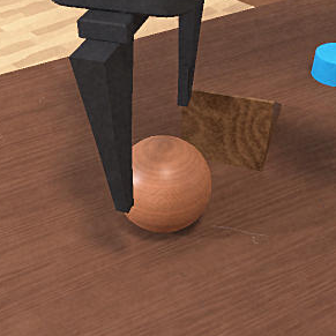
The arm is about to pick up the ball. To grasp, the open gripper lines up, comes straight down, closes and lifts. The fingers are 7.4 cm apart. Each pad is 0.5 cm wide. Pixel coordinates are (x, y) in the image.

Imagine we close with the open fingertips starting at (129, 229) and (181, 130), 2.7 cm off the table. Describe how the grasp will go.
It's held firmly, and lifts cleanly.
